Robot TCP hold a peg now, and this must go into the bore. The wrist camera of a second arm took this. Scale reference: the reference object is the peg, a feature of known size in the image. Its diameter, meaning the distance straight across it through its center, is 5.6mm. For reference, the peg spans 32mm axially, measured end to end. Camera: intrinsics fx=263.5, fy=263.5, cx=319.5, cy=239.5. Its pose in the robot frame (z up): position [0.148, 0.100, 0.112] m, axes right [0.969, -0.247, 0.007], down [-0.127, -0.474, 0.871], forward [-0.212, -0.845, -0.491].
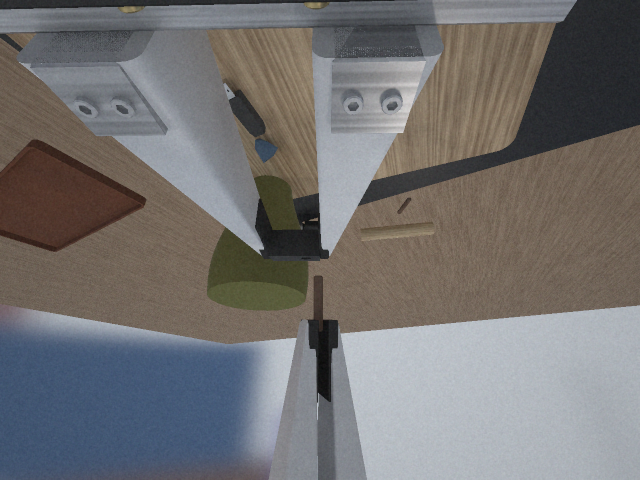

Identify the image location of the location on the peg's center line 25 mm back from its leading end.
(318, 319)

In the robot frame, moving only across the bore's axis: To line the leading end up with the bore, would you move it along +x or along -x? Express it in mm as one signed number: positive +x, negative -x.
-6.6

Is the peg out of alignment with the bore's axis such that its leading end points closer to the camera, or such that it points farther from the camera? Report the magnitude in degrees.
0°

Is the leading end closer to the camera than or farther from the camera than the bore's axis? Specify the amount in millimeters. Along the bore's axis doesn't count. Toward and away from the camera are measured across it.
Can't tell exactly from this view: probably between 9.0 mm closer and 4.0 mm farther. A closer look or another angle would help.

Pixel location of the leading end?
(318, 275)

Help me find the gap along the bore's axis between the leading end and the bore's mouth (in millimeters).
10.1 mm

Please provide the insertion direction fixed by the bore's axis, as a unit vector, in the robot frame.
[0.07, 0.23, -0.97]

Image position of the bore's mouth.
(306, 258)

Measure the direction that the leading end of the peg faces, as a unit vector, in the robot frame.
[0.06, 0.23, -0.97]

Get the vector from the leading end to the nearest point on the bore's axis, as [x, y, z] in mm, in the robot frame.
[-6.6, 4.2, 0.5]

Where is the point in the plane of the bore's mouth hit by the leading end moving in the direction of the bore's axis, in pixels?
(318, 259)

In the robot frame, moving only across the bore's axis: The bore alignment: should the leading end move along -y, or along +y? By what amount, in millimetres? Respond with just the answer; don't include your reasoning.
+y, 4.2 mm

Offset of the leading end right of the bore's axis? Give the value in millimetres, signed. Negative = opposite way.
7.5

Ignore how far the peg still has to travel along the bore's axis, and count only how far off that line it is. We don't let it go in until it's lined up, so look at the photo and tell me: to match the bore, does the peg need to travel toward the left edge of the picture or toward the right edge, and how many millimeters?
Toward the left edge, 7.5 mm

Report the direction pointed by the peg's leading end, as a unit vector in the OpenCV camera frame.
[0.00, -0.96, 0.27]
